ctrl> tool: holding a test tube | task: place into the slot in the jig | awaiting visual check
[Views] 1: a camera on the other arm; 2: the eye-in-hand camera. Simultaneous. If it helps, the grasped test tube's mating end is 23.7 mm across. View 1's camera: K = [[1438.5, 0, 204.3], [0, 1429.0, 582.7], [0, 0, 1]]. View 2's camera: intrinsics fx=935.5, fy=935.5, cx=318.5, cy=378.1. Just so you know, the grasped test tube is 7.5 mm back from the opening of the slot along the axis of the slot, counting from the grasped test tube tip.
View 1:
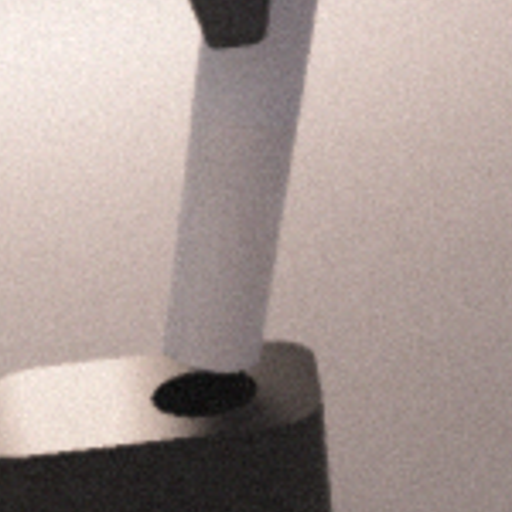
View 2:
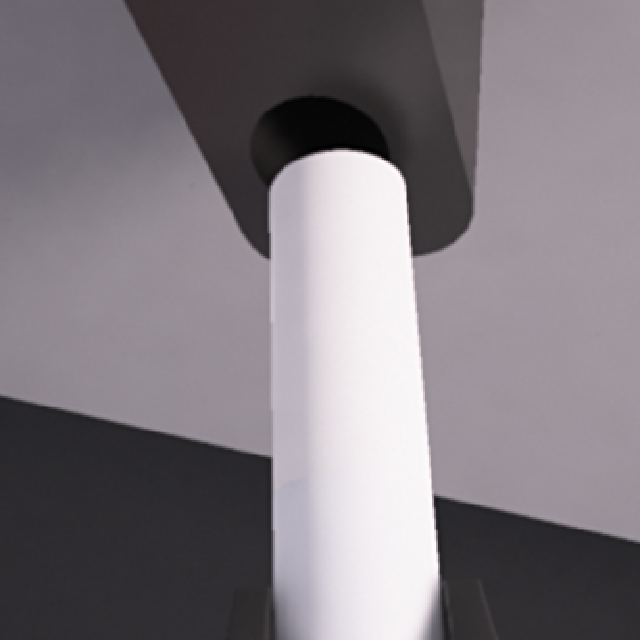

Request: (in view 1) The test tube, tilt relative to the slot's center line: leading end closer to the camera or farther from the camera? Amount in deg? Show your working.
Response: If it were straight, the test tube would be seen about 65° from end-on
It's seen about 70° from end-on
Its tail end leans 70 - 65 = 5° farther from the camera, so its leading end points closer to the camera
Answer: Closer, 5°
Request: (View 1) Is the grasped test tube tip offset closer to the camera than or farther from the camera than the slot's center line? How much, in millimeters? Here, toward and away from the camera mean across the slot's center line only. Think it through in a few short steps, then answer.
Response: View 1: leading end at (209, 356), slot at (204, 392)
View 2: leading end at (337, 190), slot at (319, 156)
Let g be the gap along the axis, d the offset away from view 1's camera, and s the offset to the right in view 1
s ≈ 2.5 mm
In view 1 it looks 8.3 mm out along the axis: 0.9 g + 0.44 d = 8.3
In view 2 it looks 4.3 mm across the axis (right is positive): 0.86 d + 0.5 s = 4.3
Solving: g = 7.5 mm, d = 3.5 mm
Answer: Farther, 3.5 mm
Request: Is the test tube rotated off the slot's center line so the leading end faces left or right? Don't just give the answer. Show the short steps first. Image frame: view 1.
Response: Leading end at (209, 356)
50 mm back along its center line: (240, 144)
If it were straight, that would be at (182, 149)
The difference has a component of 58.8 px right
At about 4.56 px/mm, that's 58.8 / 4.56 = 12.9 mm
Its tail end leans asin(12.9 / 50) = 15° that way, so its leading end points left
Answer: Left
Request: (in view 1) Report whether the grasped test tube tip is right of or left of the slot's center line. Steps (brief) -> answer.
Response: Leading end at (209, 356), slot at (204, 392)
Gap along the axis ≈ 7.5 mm
Pushed straight in, it lands at (213, 384)
Its miss has a component of 10.3 px right
Scale that way ≈ 4.18 px/mm
Offset = 10.3 / 4.18 = 2.5 mm
Answer: Right
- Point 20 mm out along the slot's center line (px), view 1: (193, 315)
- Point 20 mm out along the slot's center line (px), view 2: (303, 232)
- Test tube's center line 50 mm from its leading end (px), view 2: (350, 455)
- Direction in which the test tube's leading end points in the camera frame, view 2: [-0.03, -0.90, 0.43]
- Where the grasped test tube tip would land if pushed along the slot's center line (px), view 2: (342, 163)
